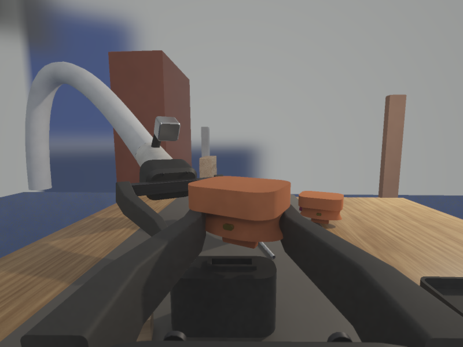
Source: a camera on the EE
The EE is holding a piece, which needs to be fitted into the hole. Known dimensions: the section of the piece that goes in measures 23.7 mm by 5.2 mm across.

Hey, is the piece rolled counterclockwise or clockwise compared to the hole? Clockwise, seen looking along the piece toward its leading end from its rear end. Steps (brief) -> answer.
Across its leading end, its midline runs from (225, 240) to (255, 247)
Matched to the hole, that would run from (222, 243) to (257, 243)
So it's rolled about 28° clockwise
So: Clockwise
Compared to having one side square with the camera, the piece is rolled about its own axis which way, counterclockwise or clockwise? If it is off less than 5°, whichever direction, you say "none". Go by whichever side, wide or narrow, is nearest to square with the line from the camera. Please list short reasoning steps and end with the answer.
Across its leading end, its midline runs from (225, 240) to (255, 247)
Square to the camera, that would run from (222, 243) to (257, 244)
So it's rolled about 27° clockwise
So: Clockwise
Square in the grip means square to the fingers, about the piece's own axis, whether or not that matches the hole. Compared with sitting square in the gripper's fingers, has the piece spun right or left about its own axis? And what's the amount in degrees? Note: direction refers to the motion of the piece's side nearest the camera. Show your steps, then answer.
Across its leading end, its midline runs from (225, 240) to (255, 247)
Square in the fingers, that would run from (222, 243) to (257, 243)
So it's rolled about 28° left
So: Left, 28°
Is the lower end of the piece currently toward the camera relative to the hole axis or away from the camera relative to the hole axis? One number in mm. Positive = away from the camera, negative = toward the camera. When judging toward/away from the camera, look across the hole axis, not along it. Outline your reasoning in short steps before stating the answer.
Leading end at (239, 243), hole at (231, 261)
Gap along the axis ≈ 10.0 mm
Pushed straight in, it lands at (239, 258)
Its miss has a component of 3.2 px away from the camera
Scale that way ≈ 0.73 px/mm
Offset = 3.2 / 0.73 = 4.4 mm
So: +4.4
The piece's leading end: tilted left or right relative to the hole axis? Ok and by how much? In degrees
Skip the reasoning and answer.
0°
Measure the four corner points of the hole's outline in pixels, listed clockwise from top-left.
(211, 258), (251, 258), (252, 264), (210, 264)
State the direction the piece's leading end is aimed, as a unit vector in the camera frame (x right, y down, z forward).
[0.00, 0.99, 0.13]
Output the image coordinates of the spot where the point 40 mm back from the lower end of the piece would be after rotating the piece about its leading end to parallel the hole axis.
(239, 183)
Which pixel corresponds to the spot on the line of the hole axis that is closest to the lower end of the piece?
(231, 246)
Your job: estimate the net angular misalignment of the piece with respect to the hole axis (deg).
0°
